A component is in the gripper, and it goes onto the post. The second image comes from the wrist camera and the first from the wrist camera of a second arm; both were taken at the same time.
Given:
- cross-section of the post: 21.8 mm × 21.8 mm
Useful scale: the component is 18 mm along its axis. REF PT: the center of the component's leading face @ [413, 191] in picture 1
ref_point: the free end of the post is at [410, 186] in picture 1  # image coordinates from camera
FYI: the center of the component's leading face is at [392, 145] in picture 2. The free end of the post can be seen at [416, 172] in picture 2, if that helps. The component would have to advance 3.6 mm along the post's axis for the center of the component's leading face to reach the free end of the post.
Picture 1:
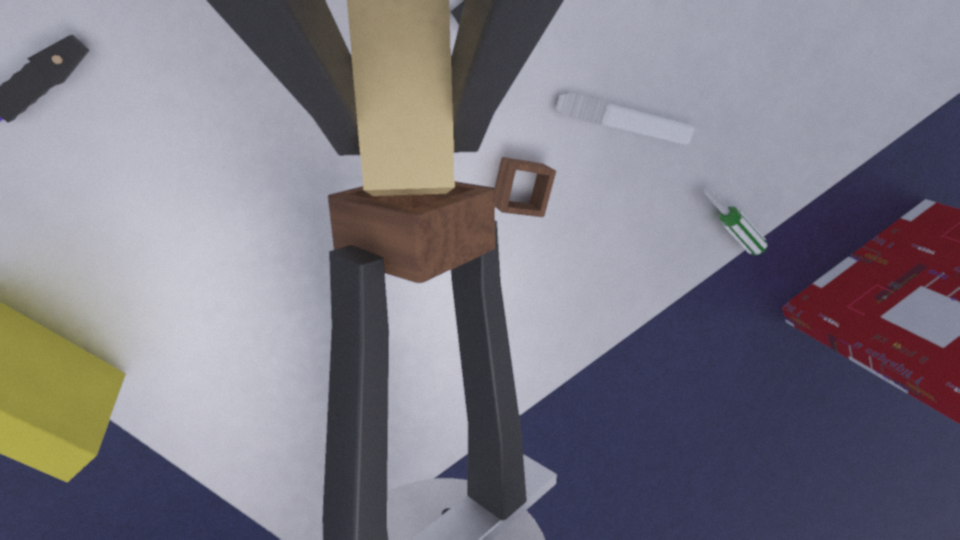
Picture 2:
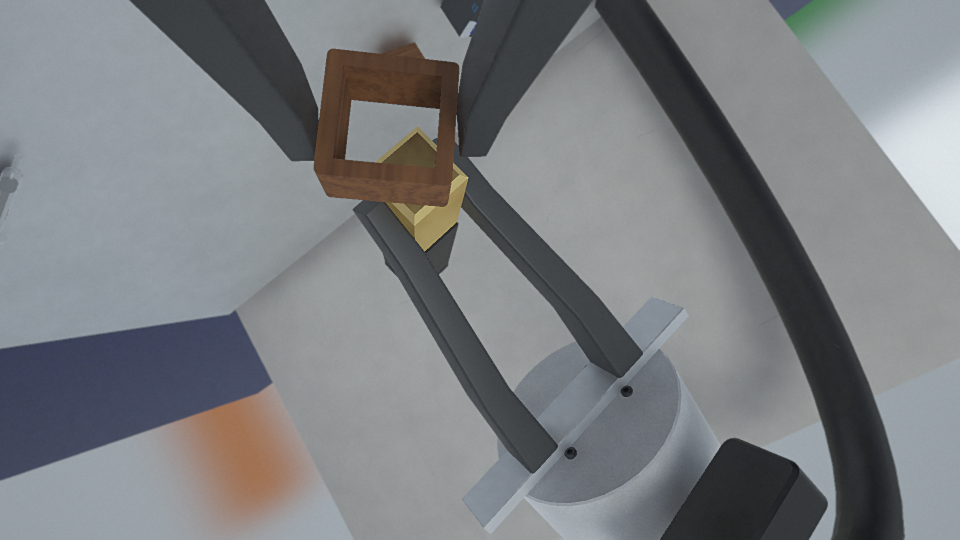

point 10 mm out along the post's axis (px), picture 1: [412, 223]
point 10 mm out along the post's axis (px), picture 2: [415, 159]
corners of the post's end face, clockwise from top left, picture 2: [371, 170], [417, 132], [459, 174], [414, 214]
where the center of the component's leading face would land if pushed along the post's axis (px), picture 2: [392, 150]
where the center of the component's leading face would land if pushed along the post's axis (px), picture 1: [412, 178]
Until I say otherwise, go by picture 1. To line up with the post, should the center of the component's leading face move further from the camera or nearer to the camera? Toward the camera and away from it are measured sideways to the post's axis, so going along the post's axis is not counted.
nearer
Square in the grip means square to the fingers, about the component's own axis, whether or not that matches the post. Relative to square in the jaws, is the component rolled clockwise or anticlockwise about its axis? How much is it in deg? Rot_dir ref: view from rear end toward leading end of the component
7° clockwise
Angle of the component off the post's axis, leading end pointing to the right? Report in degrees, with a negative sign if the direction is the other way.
0
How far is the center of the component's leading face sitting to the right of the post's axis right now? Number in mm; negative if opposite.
1
